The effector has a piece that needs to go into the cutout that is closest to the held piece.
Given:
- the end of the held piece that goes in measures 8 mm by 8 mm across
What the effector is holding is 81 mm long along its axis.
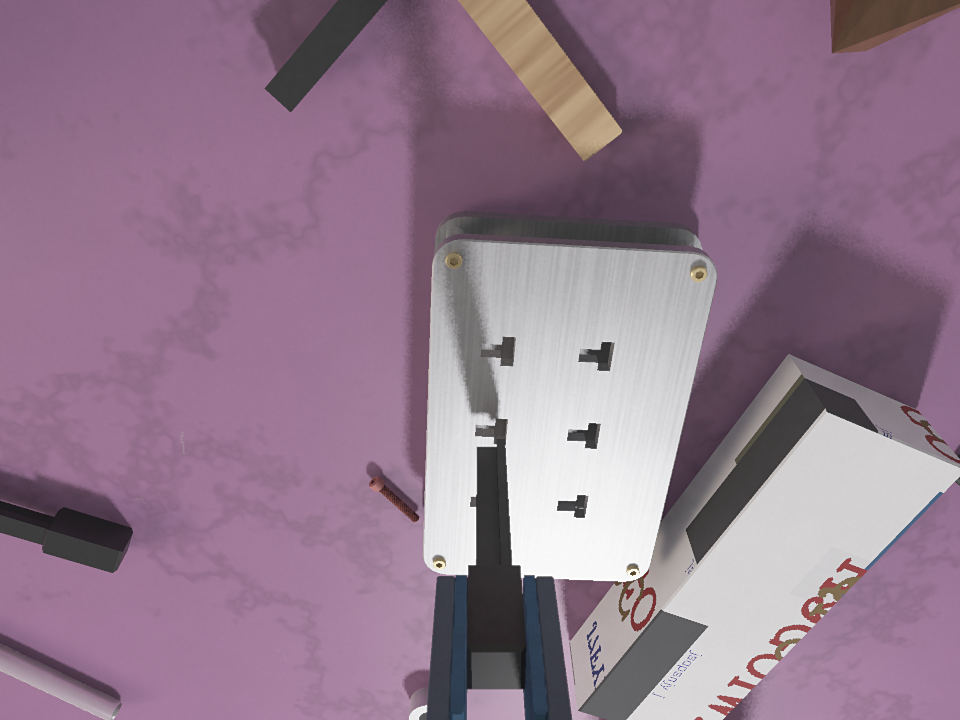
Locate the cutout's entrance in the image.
(491, 431)

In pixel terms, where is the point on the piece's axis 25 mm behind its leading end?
(492, 501)

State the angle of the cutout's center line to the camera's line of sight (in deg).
35.8

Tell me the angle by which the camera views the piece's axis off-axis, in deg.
30.5

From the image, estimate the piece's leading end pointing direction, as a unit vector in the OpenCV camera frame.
[0.00, -0.40, 0.91]

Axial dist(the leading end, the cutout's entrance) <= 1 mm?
No

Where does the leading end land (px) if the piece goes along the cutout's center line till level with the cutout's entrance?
(490, 437)

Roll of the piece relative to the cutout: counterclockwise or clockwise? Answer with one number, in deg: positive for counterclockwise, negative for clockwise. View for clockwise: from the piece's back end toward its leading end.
3.5

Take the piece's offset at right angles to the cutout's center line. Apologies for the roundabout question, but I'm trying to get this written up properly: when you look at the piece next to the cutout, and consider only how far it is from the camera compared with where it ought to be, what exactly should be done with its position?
Move it closer to the camera

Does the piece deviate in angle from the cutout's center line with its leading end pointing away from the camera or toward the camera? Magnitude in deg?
6.8° away

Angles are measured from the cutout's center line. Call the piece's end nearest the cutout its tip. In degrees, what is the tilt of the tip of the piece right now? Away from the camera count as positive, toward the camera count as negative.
+6.8°
